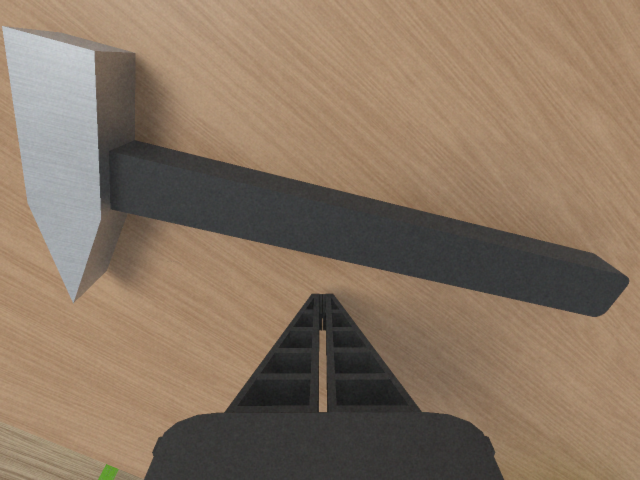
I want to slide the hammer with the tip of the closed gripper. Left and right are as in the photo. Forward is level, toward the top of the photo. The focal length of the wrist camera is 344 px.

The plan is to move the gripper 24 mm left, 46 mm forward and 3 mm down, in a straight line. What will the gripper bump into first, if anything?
The hammer

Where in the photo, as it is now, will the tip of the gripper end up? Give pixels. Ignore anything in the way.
(273, 222)
